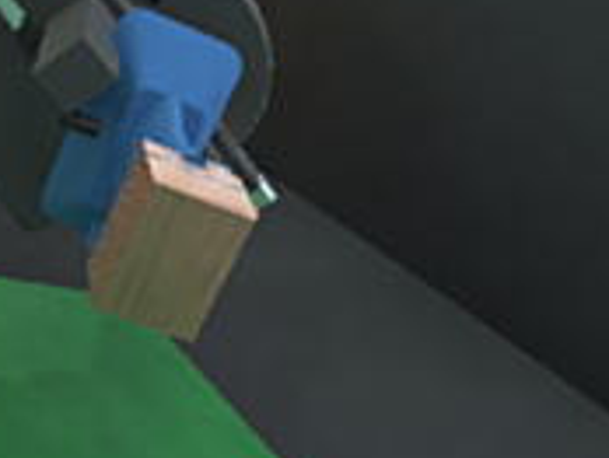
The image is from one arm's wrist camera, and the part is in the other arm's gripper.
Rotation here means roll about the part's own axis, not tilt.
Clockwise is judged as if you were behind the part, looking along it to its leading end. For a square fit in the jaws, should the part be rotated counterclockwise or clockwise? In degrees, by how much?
29.2 degrees counterclockwise

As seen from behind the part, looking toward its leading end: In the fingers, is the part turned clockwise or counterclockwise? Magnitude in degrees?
29.2 degrees clockwise
